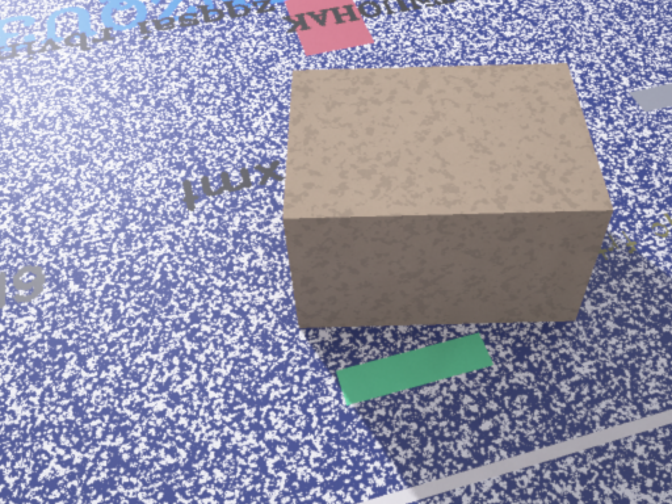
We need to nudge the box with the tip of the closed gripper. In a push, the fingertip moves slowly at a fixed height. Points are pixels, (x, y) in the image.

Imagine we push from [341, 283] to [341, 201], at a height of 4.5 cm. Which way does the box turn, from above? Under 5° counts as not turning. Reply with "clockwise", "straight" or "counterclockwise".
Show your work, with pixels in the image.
In the image, it goes mostly up.
The center of mass is at [433, 195]. Projected to the push's height, it's at [436, 152].
The push's line passes left of the center of mass.
Pushing up, left of the center of mass, turns it clockwise.
Answer: clockwise
